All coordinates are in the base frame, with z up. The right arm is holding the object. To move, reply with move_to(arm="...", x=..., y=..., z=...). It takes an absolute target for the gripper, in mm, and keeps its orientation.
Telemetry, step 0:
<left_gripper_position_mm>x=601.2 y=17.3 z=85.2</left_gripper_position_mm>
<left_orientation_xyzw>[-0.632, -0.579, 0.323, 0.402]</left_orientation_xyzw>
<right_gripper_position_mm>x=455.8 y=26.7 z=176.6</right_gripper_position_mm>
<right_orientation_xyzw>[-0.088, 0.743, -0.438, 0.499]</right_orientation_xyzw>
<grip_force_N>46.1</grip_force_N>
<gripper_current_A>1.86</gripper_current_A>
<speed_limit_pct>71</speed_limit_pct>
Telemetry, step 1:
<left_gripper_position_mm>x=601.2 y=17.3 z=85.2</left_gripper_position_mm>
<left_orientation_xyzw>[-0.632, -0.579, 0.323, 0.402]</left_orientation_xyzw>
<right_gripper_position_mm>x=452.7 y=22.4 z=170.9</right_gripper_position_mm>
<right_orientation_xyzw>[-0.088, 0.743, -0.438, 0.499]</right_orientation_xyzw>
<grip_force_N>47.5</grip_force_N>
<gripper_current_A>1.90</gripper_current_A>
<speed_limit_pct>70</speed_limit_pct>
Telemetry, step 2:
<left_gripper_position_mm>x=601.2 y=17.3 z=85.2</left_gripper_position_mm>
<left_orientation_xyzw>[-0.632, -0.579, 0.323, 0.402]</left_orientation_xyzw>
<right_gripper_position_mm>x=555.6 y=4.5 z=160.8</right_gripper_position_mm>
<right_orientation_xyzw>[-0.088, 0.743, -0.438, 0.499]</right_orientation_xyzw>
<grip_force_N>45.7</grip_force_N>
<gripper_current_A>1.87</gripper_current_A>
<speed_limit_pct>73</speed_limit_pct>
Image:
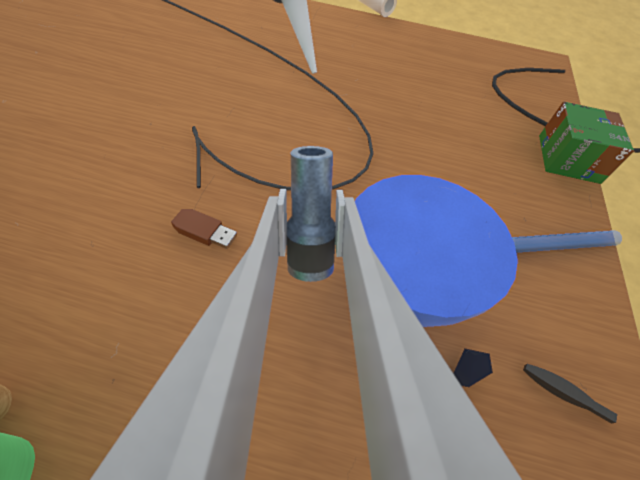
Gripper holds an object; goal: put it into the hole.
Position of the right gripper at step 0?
x=455.8 y=26.7 z=176.6

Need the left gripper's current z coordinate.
85.2 mm
